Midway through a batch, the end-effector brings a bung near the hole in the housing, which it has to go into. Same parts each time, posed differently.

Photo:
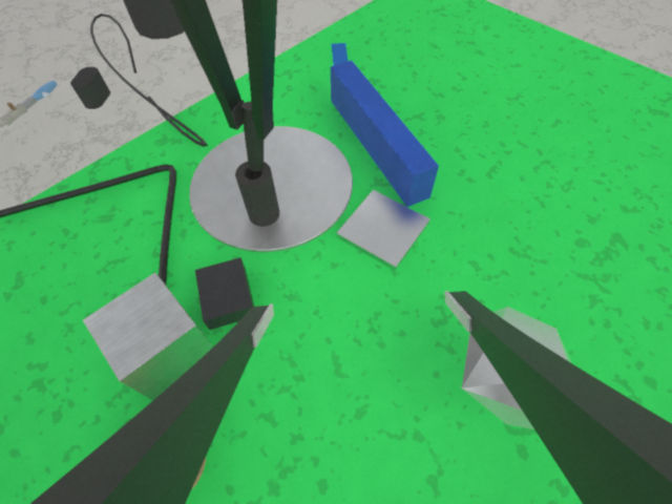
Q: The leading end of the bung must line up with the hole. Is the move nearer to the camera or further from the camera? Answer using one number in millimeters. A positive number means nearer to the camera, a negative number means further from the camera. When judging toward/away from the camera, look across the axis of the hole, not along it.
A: 2.2

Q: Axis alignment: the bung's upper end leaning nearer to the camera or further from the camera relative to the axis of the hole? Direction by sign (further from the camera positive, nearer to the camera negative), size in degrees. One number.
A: 14

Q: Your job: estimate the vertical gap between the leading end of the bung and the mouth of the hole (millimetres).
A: 2.2

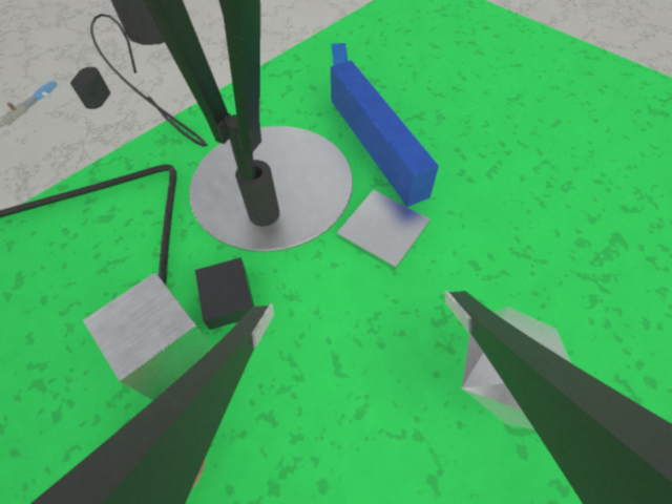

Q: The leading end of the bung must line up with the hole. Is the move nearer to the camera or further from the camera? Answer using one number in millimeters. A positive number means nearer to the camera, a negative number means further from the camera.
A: -4.7

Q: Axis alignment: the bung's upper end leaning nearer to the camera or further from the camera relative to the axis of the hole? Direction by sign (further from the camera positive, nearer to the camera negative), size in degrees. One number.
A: 4

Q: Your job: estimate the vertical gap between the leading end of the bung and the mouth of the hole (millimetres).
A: 3.1

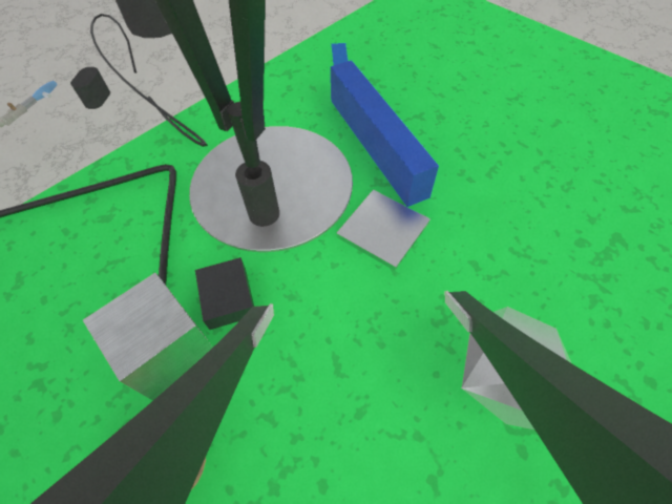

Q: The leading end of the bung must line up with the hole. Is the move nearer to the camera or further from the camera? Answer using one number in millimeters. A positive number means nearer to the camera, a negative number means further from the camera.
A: 1.1

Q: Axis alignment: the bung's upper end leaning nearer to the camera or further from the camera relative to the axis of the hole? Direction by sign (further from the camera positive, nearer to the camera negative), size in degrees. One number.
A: 0

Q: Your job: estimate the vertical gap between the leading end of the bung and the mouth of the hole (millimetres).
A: 8.7

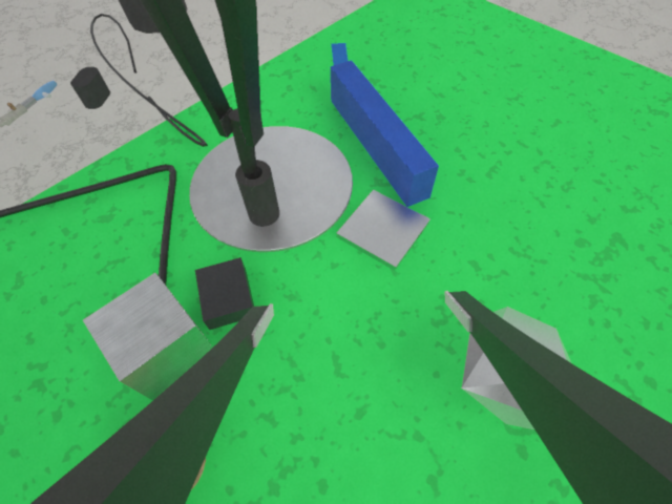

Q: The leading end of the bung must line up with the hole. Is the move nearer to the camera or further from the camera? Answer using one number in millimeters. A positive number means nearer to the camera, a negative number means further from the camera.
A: 4.0

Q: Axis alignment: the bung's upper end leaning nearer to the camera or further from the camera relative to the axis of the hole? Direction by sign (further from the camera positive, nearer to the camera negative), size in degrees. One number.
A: 3

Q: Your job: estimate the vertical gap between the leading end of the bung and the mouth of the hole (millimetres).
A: 0.6

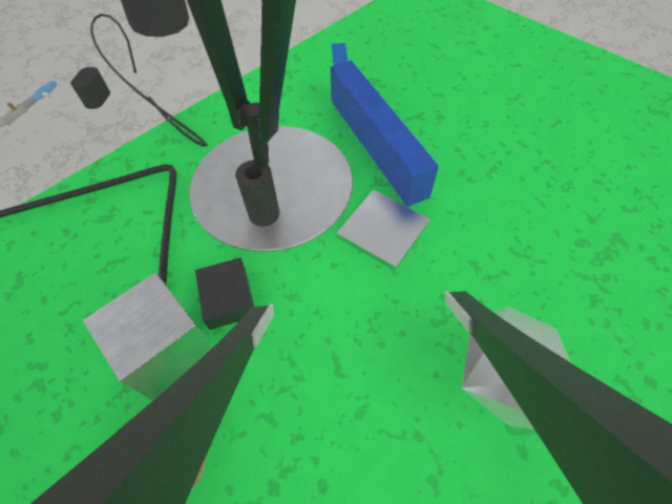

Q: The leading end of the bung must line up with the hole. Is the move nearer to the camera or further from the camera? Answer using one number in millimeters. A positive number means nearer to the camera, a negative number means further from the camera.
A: 6.5

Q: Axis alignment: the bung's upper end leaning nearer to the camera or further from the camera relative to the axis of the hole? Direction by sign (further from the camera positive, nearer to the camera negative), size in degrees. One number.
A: 0

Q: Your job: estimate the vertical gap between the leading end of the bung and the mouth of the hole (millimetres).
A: 2.1

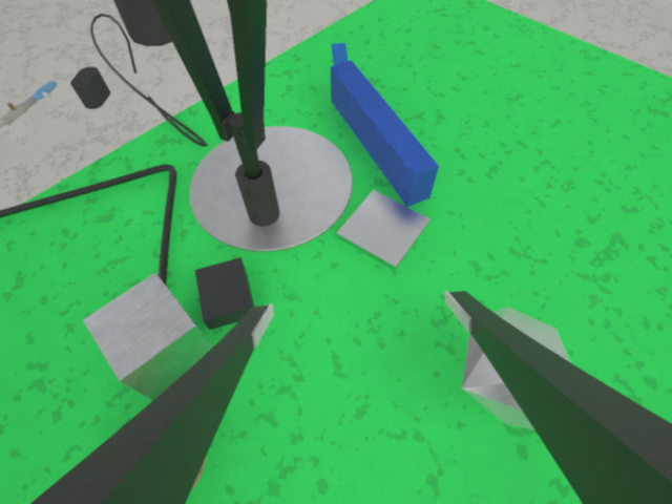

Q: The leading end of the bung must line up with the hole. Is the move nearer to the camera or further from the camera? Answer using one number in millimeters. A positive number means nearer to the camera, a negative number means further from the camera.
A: 0.0

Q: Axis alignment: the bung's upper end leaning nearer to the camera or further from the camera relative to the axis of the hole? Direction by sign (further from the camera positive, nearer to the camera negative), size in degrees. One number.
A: 0

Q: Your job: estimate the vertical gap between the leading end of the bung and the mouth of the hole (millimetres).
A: 1.7

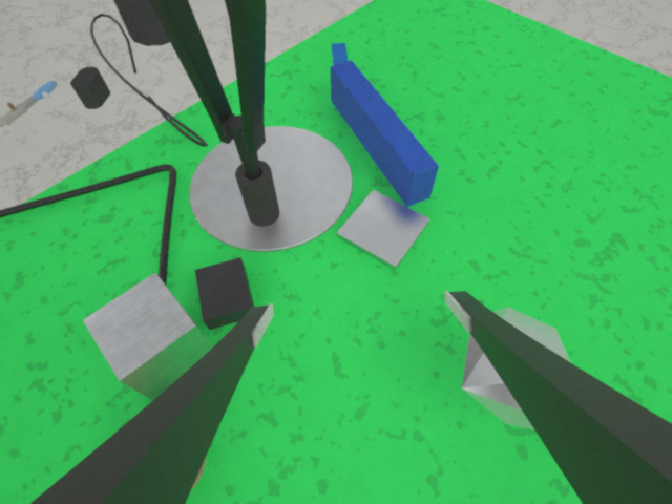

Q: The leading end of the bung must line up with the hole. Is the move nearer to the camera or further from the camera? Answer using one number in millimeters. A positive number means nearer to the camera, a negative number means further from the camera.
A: 0.0

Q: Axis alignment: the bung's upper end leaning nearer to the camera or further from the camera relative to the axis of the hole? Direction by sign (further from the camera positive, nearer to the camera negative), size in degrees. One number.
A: 0

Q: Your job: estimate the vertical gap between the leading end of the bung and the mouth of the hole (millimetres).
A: 0.1

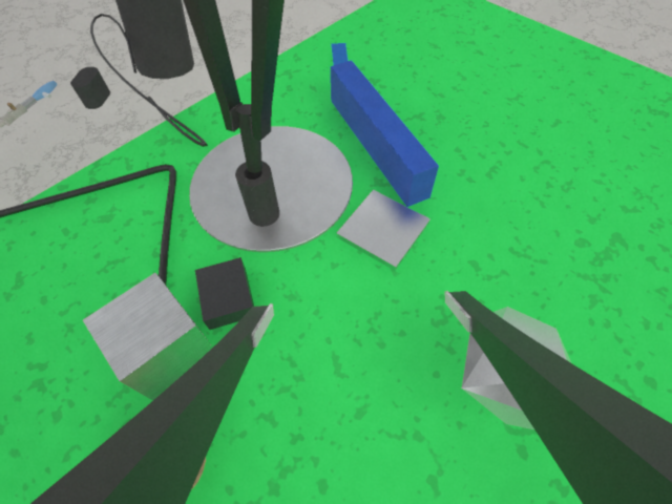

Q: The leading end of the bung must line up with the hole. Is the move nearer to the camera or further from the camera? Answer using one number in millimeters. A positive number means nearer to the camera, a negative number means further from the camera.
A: 1.2

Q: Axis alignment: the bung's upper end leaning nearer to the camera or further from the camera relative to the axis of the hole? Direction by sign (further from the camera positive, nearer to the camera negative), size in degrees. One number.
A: 9

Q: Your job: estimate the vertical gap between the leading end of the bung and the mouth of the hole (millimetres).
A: 2.6
